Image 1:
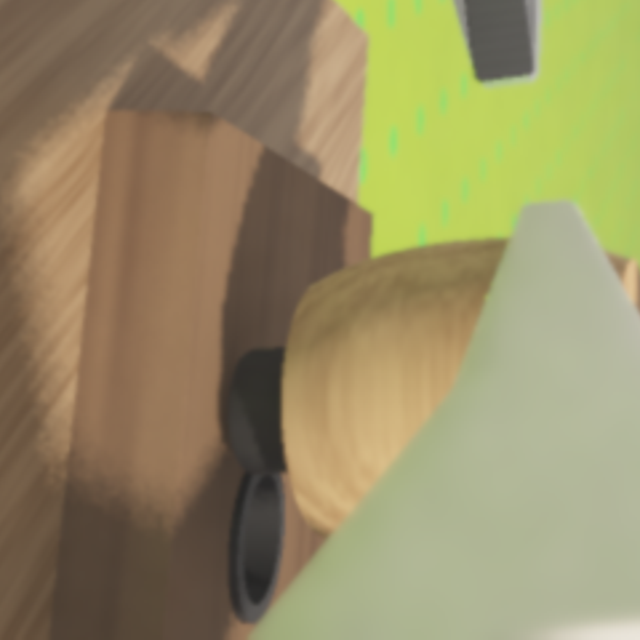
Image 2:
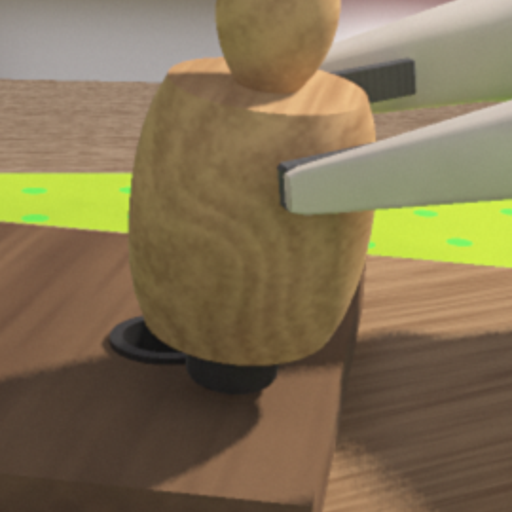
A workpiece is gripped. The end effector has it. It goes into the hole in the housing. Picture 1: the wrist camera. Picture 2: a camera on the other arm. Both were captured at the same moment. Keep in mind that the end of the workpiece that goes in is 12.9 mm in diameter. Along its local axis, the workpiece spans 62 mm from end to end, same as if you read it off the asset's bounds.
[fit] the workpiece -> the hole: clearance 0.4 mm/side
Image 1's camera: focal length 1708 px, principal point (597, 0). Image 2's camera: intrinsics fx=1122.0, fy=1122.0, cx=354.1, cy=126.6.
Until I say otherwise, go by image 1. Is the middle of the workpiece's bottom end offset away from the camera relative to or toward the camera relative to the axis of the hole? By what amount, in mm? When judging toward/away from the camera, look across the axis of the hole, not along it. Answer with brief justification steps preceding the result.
Image 1: leading end at (250, 411), hole at (262, 538)
Image 2: leading end at (231, 371), hole at (168, 334)
Let g be the gap along the axis, d the offset away from image 1's camera, and s the offset downward in image 1
s ≈ -13.1 mm
In image 1 it looks -2.5 mm out along the axis: 0.96 g + 0.28 d + 0.01 s = -2.5
In image 2 it looks 8.8 mm across the axis (right is positive): -0.97 d + 0.24 s = 8.8
Solving: g = 1.1 mm, d = -12.3 mm
Final answer: toward, 12.3 mm
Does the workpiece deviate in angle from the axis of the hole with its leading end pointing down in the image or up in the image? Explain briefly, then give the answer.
Leading end at (250, 411)
20 mm back along its center line: (434, 400)
If it were straight, that would be at (438, 417)
The difference has a component of 16.1 px up in the image
At about 9.95 px/mm, that's 16.1 / 9.95 = 1.6 mm
Its back end leans asin(1.6 / 20) = 5° that way, so its leading end points down in the image
Final answer: down
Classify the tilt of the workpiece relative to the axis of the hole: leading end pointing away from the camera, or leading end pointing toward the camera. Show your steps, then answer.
If it were straight, the workpiece would be seen about 73° from end-on
It's seen about 69° from end-on
Its back end leans 73 - 69 = 4° toward the camera, so its leading end points away from the camera
Final answer: away
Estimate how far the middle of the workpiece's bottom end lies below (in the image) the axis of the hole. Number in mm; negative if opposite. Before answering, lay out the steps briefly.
Leading end at (250, 411), hole at (262, 538)
Gap along the axis ≈ 1.1 mm
Pushed straight in, it lands at (240, 411)
Its miss has a component of 126.7 px up in the image
Scale that way ≈ 9.7 px/mm
Offset = 126.7 / 9.7 = 13.1 mm
Final answer: -13.1
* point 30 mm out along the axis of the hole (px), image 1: (533, 549)
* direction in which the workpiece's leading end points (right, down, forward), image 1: [-0.98, 0.10, 0.16]
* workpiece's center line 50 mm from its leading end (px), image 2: (276, 21)
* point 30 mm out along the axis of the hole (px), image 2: (176, 141)
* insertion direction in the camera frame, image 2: [-0.07, 0.98, 0.20]
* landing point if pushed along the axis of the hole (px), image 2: (231, 378)
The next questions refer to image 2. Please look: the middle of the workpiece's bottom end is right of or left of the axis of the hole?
right
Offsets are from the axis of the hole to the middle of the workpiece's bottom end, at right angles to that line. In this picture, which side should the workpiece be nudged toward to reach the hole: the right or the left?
It should be nudged toward the left.
